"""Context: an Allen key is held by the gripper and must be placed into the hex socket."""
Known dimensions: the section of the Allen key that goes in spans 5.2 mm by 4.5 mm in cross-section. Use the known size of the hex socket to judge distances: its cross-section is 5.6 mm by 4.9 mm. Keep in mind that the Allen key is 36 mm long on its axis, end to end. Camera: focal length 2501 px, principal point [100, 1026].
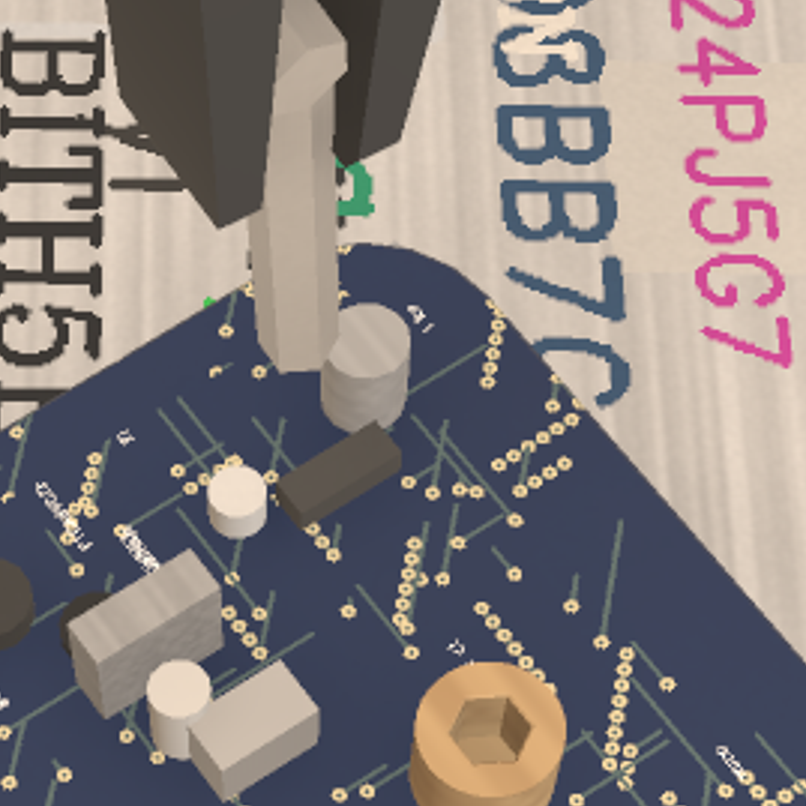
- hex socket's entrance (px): [490, 728]
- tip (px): [298, 340]
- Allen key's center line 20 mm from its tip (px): [289, 177]
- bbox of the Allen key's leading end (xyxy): [260, 307, 337, 374]
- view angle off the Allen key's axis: 27°
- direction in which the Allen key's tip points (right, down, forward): [0.10, 0.19, 0.98]
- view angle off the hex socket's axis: 26°
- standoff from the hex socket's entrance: 18.0 mm
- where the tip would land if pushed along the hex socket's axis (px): [295, 489]
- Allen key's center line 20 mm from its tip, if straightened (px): [302, 133]
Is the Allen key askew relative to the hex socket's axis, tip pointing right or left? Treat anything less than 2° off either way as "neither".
neither
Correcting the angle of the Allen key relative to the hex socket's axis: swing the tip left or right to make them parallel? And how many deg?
1° left
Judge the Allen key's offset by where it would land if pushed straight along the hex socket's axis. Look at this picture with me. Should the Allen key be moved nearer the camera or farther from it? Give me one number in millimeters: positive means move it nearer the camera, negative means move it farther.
+17.5 mm
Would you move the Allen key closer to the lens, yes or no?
Yes
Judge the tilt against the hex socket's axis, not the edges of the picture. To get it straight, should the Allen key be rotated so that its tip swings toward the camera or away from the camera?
Toward the camera
